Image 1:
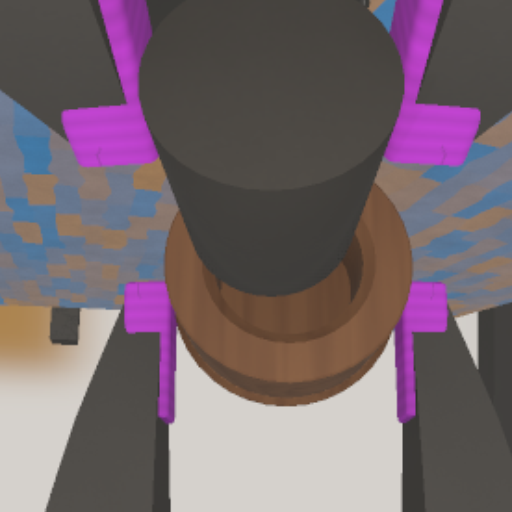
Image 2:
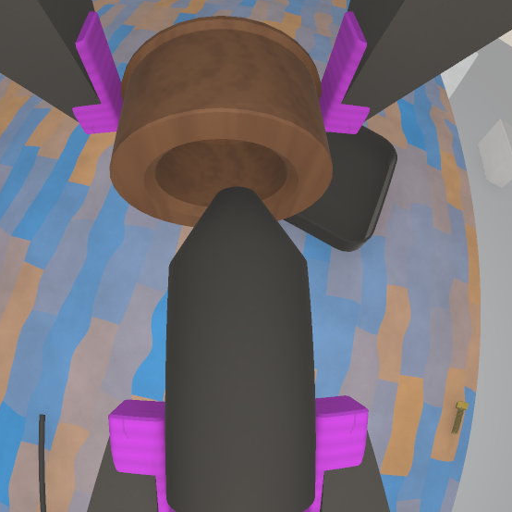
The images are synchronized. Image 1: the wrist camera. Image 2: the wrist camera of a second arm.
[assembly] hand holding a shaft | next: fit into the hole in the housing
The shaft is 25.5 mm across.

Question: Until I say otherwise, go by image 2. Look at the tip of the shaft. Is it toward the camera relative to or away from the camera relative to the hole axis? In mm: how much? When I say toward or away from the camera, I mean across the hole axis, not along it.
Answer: Away, 1.6 mm

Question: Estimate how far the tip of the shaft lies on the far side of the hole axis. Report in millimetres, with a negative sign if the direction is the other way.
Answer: 1.6

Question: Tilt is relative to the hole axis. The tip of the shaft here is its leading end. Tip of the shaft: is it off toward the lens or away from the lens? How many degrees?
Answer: Away from the lens, 2°

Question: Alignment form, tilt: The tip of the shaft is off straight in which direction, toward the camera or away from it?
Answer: The tip is off straight by 2° away from the camera.

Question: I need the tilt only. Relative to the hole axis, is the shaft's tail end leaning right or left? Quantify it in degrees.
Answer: 0°

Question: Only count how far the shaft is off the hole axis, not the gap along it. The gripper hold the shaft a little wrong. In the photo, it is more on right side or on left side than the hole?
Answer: Right side

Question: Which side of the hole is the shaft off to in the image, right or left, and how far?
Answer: Right, 3.0 mm
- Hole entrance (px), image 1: [289, 258]
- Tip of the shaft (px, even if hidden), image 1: [271, 246]
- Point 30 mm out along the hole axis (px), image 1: [295, 186]
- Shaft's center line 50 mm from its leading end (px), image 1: [271, 105]
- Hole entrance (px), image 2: [221, 186]
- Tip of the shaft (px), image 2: [236, 197]
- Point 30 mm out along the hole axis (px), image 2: [221, 339]
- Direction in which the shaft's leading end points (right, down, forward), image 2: [-0.01, -0.94, 0.35]
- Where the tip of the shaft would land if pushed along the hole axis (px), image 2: [236, 190]
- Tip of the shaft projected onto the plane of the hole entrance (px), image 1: [271, 249]
